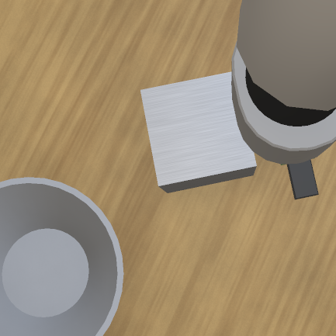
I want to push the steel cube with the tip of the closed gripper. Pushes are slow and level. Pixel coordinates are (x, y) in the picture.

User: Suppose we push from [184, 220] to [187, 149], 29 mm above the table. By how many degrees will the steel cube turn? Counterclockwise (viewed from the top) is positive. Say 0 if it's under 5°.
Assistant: -15
